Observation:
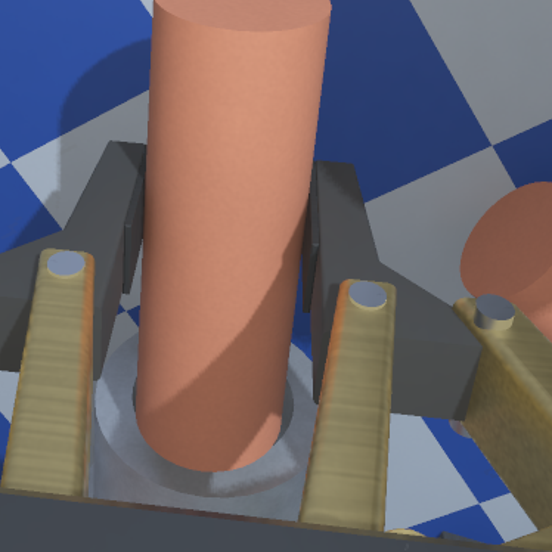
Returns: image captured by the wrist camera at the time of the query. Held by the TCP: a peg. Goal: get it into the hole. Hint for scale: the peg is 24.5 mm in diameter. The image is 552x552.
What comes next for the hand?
Move the peg 8 mm to the far side. Then slide it straight in.
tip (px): x=208, y=411
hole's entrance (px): x=213, y=395
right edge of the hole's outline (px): x=293, y=403
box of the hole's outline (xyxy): [132, 338, 293, 463]
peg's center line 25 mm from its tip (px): x=218, y=289
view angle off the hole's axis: 45°
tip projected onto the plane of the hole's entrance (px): x=206, y=430
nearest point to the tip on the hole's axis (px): x=214, y=377
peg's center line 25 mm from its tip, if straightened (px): x=218, y=292
